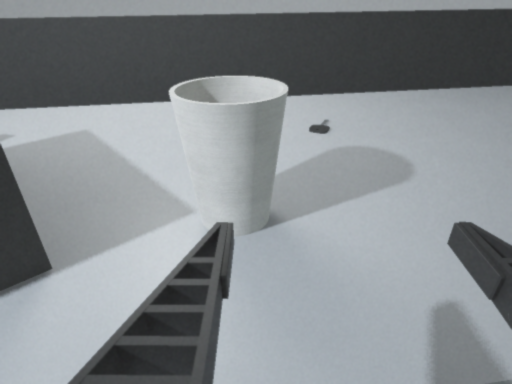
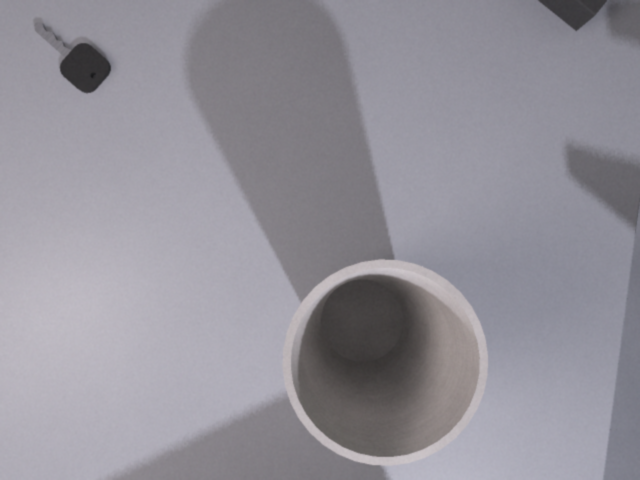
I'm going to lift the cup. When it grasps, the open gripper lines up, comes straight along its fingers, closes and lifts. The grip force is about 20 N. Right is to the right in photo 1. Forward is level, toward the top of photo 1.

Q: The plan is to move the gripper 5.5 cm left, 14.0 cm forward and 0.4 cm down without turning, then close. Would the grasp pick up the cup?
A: No

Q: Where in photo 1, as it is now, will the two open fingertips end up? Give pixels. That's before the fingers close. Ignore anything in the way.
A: (167, 117) and (272, 116)
